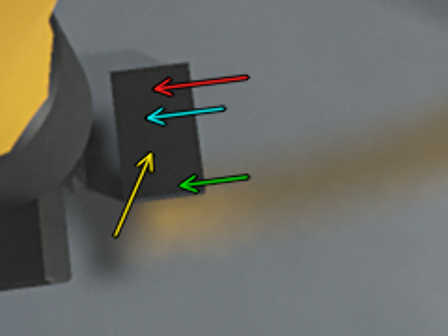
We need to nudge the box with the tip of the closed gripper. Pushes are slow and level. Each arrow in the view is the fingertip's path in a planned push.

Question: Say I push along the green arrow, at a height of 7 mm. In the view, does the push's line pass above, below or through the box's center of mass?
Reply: Below it

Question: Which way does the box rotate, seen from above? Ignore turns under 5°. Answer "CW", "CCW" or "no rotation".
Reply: CW
